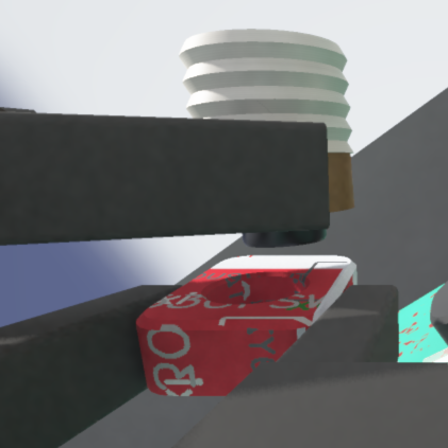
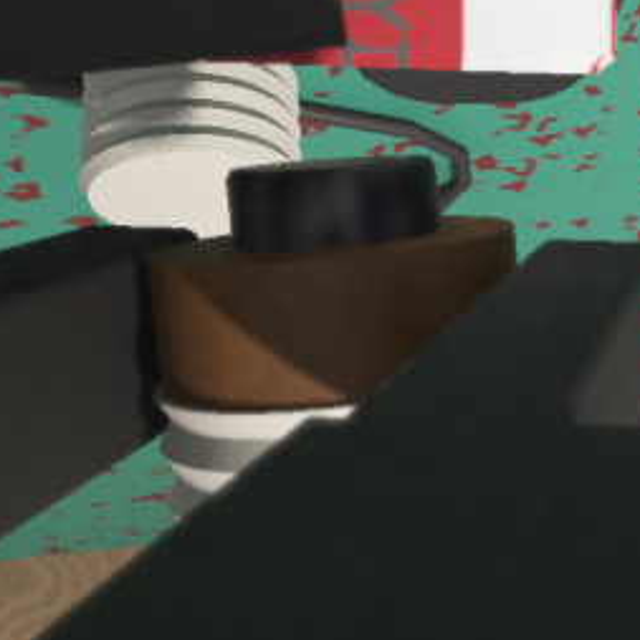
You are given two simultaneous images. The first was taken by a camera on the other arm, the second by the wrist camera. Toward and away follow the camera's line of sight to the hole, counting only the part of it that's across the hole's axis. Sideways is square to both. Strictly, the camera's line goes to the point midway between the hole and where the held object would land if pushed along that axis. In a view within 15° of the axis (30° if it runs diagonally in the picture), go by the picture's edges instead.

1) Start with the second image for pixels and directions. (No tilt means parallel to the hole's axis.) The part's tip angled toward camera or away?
away
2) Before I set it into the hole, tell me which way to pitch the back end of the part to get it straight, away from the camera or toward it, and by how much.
Away from the camera by 2°
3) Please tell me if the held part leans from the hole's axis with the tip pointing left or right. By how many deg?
Left, 4°
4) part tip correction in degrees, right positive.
4
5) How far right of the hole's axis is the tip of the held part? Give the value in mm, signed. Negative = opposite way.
5.9
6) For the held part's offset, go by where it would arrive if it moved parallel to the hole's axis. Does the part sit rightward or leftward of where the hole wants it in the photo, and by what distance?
Rightward, 5.9 mm
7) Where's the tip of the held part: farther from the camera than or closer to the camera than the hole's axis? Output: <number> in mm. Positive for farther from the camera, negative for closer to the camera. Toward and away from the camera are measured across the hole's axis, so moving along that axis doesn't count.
6.0
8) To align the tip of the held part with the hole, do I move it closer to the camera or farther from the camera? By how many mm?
Closer, 6.0 mm
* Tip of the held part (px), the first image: (286, 241)
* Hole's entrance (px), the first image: (257, 286)
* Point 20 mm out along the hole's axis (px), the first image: (248, 203)
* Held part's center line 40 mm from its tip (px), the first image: (268, 68)
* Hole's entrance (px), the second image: (263, 62)
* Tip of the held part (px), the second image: (332, 162)
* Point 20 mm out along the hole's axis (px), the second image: (268, 277)
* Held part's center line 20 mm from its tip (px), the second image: (351, 358)
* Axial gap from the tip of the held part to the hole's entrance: 9.7 mm
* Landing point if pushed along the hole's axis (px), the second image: (331, 64)
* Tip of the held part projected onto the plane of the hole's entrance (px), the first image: (289, 278)
